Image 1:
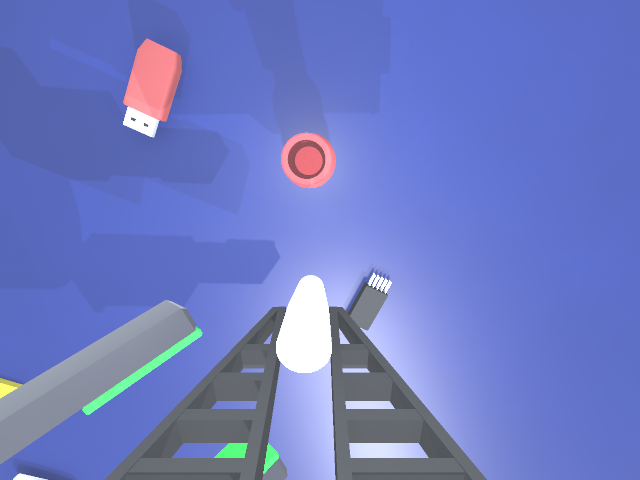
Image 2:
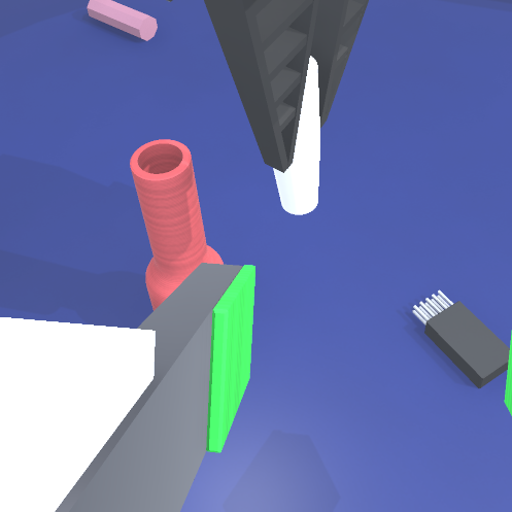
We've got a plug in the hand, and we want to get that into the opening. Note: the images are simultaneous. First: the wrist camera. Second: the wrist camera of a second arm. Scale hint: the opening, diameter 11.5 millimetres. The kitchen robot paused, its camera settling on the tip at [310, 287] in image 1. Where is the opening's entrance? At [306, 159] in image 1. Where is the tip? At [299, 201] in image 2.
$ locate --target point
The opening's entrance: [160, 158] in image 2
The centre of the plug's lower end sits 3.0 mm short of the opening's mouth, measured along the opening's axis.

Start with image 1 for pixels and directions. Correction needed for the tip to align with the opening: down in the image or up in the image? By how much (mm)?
40.2 mm up
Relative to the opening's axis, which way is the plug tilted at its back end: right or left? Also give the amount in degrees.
2° left
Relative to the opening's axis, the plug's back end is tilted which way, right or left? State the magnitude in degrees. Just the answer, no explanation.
2° left
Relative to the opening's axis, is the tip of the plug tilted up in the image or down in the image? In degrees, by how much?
2° down
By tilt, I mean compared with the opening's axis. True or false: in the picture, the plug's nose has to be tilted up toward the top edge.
True
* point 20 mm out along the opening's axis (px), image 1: [304, 158]
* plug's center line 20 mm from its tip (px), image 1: [307, 313]
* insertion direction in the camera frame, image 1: [-0.02, -0.25, 0.97]
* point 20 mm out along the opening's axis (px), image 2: [146, 95]
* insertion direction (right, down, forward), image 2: [0.04, 0.70, 0.72]
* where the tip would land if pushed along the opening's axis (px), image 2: [299, 210]
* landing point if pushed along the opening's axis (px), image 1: [310, 284]
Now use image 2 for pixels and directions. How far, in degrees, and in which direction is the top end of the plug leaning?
3° to the left
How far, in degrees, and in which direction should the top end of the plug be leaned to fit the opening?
3° to the right
